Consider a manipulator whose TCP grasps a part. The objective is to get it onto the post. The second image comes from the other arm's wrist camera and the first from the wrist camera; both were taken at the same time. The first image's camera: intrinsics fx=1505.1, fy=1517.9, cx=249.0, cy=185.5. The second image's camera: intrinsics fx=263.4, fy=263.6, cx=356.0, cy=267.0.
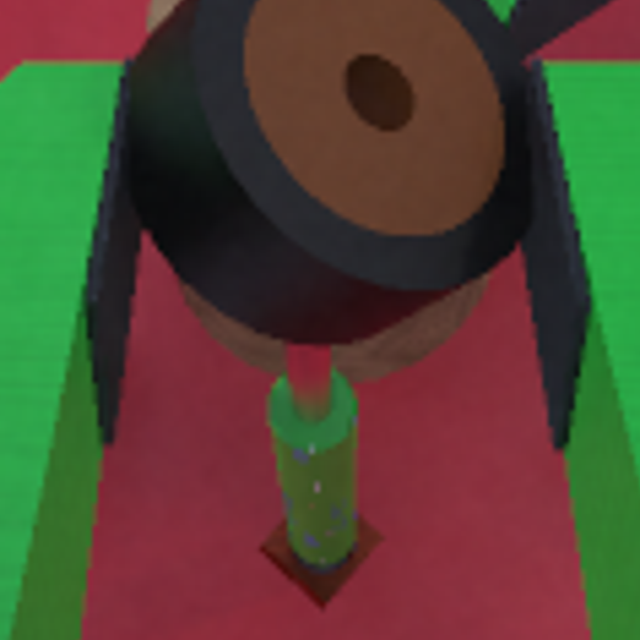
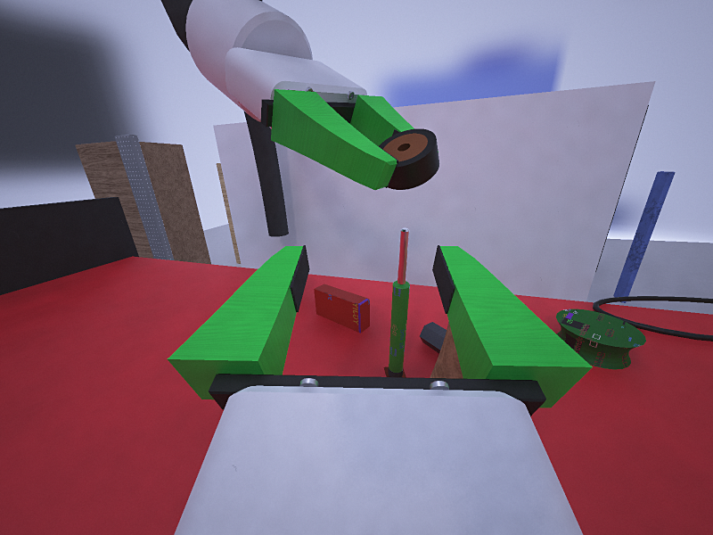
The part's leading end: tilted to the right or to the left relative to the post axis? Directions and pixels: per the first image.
Left
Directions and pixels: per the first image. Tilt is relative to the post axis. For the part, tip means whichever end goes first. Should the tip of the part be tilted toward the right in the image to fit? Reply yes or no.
yes
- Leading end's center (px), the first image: (287, 166)
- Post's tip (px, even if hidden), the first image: (304, 301)
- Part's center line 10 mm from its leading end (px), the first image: (348, 117)
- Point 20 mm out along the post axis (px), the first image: (298, 227)
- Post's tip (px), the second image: (405, 228)
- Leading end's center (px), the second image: (409, 171)
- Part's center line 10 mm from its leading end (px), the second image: (405, 155)
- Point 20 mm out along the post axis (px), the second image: (407, 195)
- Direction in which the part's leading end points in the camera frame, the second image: [0.34, 0.57, 0.75]
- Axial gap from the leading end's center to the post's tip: 33.2 mm
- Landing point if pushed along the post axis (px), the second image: (405, 228)
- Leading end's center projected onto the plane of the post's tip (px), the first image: (299, 301)
